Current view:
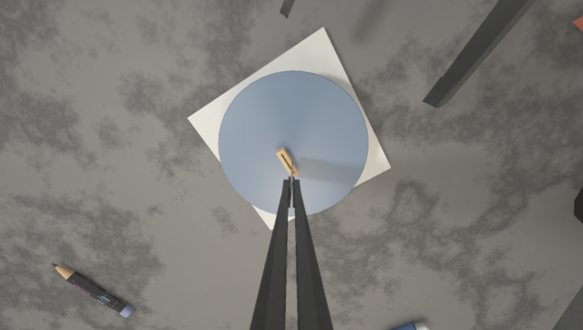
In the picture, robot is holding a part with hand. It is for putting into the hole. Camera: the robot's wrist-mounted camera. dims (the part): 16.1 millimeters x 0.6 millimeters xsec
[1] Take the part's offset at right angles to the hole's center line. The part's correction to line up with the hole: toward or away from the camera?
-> Toward
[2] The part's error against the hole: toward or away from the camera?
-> Away
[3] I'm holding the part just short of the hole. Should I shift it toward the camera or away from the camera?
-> I should shift it toward the camera.
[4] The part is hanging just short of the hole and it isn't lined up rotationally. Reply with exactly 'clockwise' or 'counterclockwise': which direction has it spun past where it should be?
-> clockwise
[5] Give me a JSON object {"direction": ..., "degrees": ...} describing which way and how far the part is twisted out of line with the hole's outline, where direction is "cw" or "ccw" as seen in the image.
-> {"direction": "cw", "degrees": 35}
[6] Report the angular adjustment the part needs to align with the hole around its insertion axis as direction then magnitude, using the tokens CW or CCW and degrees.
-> CCW 35
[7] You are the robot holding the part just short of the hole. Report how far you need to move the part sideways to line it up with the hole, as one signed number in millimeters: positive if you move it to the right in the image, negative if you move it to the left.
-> -2.9 mm
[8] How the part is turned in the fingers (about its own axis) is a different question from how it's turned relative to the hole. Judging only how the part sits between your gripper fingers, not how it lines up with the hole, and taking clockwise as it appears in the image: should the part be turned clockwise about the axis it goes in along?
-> No
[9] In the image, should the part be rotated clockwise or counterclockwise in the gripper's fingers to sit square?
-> counterclockwise
